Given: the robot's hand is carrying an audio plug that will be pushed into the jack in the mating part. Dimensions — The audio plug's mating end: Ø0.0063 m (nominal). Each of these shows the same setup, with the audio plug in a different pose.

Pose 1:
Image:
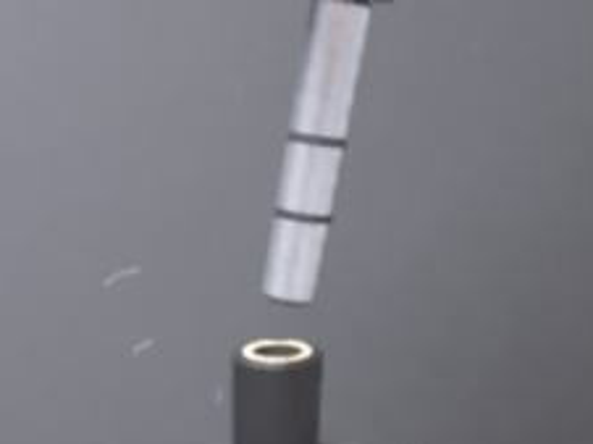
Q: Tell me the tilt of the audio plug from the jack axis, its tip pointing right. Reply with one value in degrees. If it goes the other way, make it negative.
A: -9

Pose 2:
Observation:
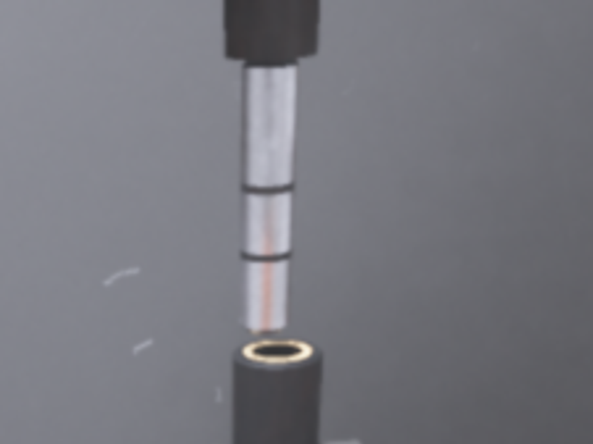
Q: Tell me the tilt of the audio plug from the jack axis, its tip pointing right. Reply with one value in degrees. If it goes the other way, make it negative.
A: 0

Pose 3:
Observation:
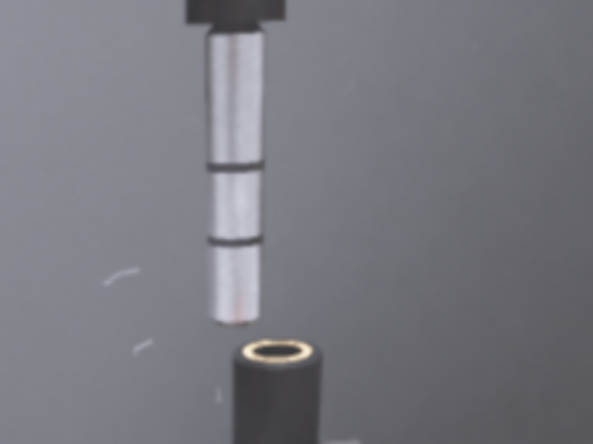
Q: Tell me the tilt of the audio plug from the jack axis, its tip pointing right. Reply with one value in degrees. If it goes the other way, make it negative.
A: 0

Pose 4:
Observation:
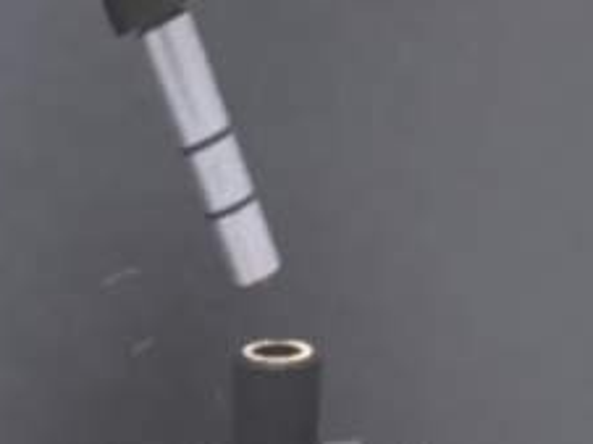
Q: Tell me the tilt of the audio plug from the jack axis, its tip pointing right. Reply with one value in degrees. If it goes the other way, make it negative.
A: 22

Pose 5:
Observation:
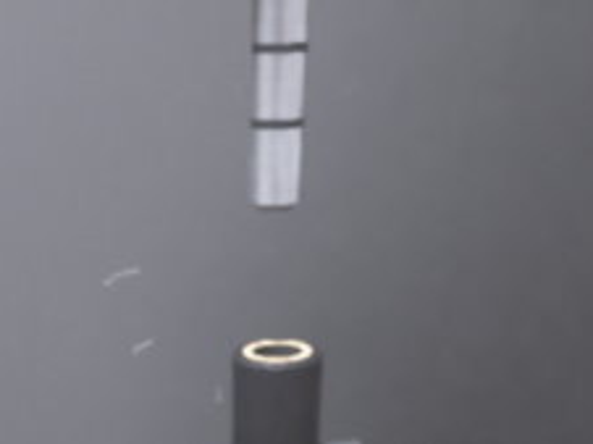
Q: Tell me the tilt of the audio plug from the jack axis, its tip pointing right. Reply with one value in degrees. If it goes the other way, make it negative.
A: -1
